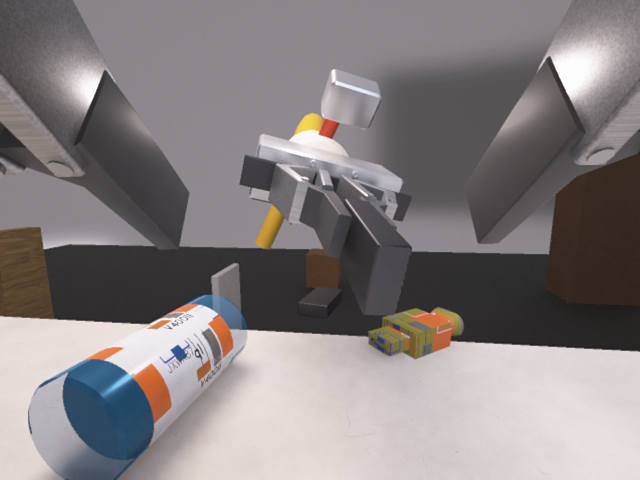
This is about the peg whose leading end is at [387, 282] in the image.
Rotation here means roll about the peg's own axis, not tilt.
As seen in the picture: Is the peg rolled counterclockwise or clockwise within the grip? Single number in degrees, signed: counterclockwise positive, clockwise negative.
8
